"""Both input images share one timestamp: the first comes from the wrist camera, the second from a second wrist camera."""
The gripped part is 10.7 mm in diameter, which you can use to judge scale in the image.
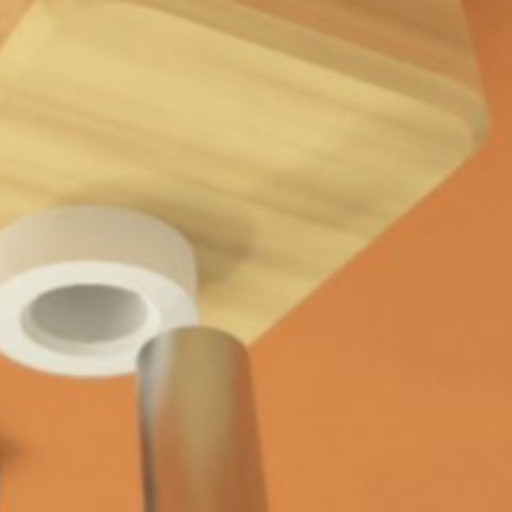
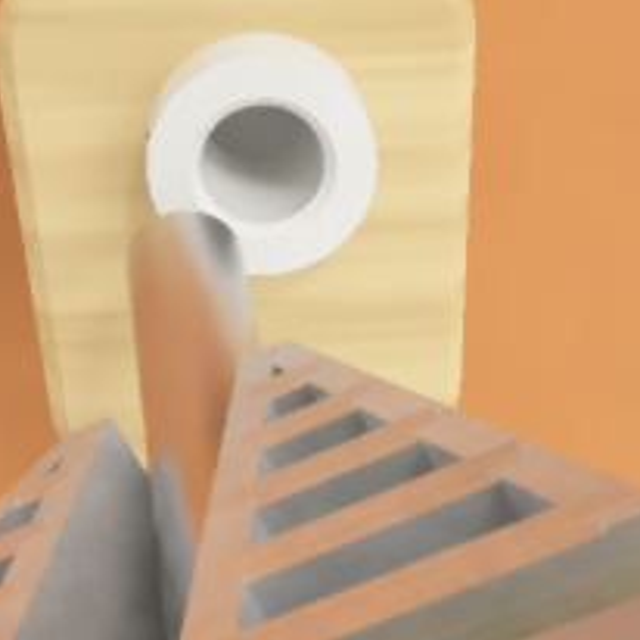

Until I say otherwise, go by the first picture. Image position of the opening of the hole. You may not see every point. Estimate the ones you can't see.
x=89, y=321
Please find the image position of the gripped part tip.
x=192, y=363
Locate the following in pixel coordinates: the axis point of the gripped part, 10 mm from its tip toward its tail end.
x=200, y=453
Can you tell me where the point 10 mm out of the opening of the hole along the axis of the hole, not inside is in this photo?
x=90, y=416
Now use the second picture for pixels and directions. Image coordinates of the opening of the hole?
x=263, y=170
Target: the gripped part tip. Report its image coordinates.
x=184, y=260
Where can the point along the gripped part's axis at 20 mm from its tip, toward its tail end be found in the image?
x=207, y=403
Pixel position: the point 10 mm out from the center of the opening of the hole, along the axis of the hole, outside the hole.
x=269, y=216
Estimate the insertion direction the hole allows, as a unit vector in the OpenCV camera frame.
[-0.08, -0.58, 0.81]
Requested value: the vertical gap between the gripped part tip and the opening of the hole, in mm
5 mm
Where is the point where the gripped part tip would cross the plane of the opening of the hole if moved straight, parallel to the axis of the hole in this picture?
x=184, y=235
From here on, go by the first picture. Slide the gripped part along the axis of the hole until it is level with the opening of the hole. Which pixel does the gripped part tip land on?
x=189, y=312
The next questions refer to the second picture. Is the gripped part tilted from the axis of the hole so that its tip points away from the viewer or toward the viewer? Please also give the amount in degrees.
toward, 9°
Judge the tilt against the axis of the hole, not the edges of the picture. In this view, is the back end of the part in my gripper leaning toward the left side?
No
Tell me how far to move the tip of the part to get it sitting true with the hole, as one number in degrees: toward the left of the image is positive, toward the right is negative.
-4°
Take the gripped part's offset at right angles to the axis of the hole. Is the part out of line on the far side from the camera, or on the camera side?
On the far side from the camera, 6 mm.
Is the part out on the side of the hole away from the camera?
Yes
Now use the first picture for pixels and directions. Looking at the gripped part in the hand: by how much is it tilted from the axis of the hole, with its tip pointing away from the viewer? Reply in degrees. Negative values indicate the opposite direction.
10
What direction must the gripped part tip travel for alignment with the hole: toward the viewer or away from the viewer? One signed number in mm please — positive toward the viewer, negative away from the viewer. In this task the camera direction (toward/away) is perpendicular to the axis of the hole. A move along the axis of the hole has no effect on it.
-1
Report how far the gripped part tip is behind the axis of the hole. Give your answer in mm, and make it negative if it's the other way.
-1
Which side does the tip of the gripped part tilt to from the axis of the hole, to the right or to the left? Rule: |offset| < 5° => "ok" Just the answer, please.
ok
